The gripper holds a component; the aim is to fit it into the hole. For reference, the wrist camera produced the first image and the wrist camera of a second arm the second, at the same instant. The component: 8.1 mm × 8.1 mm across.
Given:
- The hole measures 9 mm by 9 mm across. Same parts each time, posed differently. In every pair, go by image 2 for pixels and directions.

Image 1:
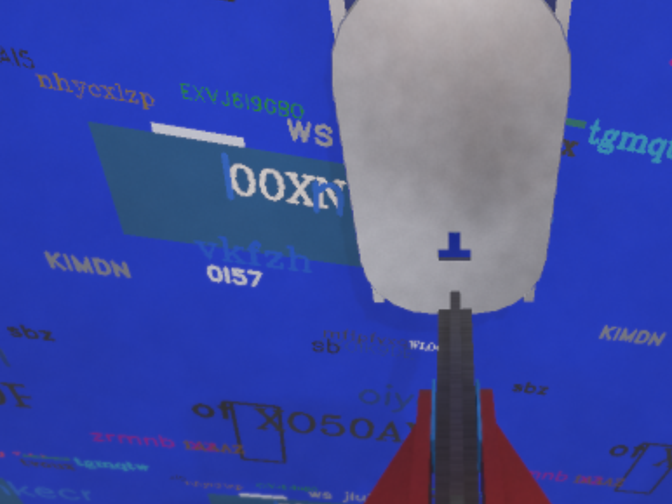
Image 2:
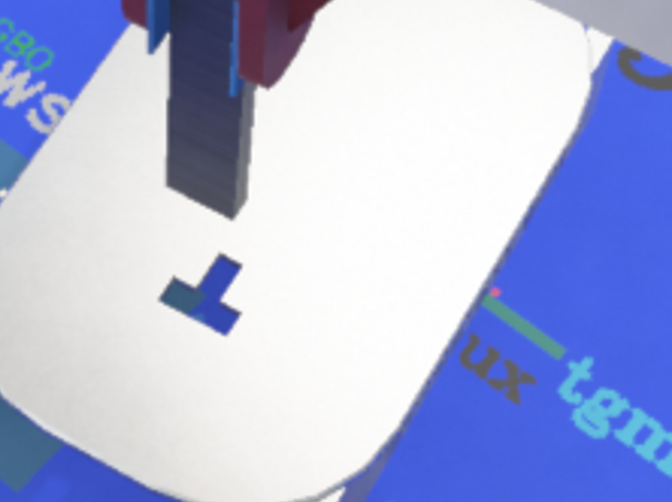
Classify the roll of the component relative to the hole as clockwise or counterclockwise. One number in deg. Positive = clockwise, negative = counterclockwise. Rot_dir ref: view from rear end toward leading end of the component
0

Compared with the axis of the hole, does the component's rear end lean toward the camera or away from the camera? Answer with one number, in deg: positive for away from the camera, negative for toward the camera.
0
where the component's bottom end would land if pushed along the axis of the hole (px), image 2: (212, 288)
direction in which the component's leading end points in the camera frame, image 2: [-0.01, 0.54, 0.84]
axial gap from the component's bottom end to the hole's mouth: 24.9 mm

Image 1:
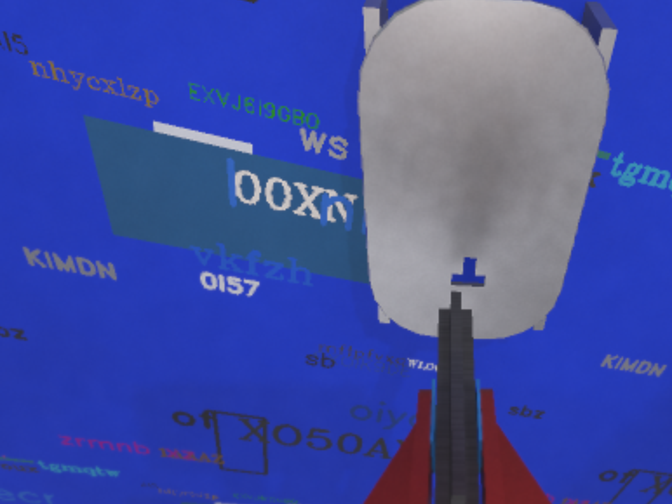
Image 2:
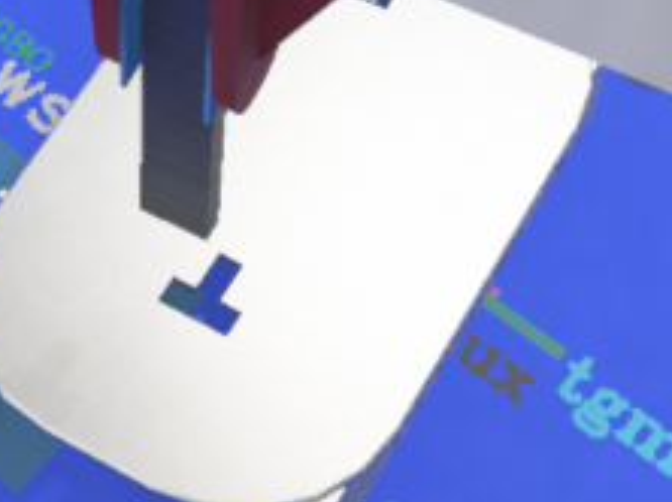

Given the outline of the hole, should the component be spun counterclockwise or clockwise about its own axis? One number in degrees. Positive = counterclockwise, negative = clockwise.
-1

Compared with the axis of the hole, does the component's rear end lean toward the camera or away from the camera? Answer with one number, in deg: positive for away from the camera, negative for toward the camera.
0
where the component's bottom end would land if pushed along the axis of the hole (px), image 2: (188, 264)
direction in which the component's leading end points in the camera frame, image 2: [-0.01, 0.54, 0.84]
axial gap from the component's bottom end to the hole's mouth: 15.3 mm

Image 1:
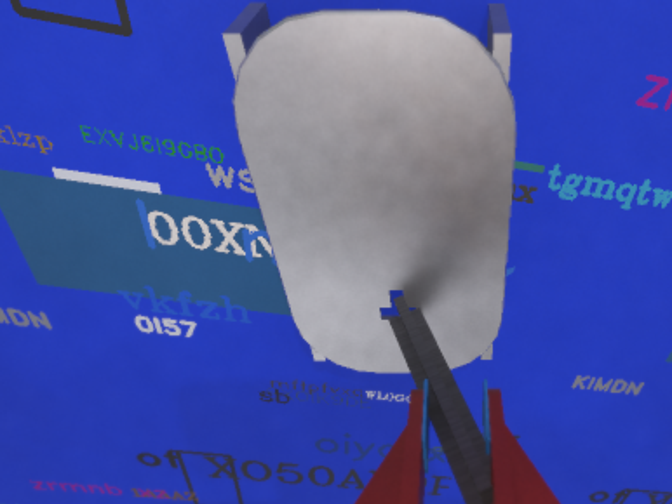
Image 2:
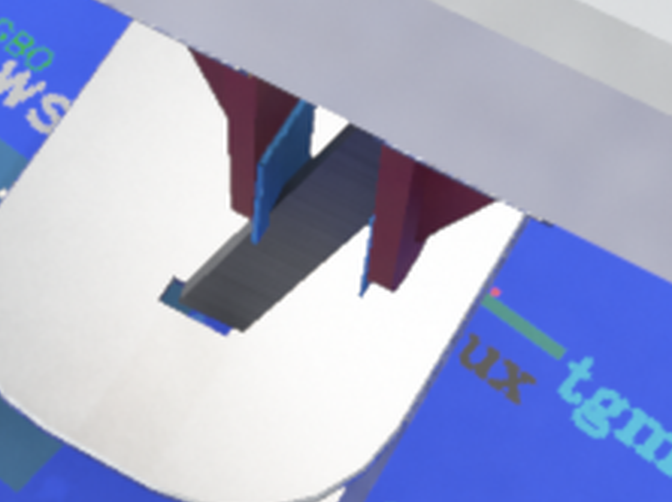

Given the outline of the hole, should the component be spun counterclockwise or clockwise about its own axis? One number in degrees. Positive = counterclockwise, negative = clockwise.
-11

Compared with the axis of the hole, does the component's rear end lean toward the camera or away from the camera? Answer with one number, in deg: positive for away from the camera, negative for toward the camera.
-9
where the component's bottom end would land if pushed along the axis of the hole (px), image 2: (222, 293)
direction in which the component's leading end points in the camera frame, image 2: [-0.29, 0.37, 0.88]
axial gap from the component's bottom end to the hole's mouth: 1.7 mm

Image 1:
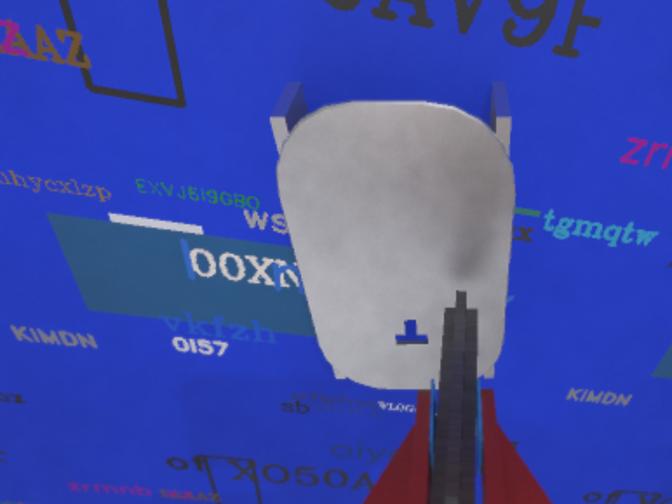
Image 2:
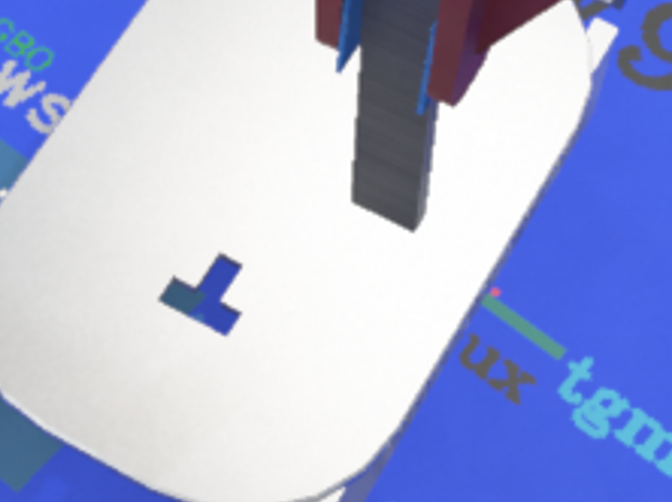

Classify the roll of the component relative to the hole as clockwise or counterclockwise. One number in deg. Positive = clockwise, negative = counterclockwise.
0

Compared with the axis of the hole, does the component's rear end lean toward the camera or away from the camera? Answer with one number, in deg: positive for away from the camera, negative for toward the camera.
1
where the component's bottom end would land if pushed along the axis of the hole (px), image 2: (392, 229)
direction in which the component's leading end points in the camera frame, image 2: [0.03, 0.56, 0.83]
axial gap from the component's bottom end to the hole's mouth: 8.6 mm
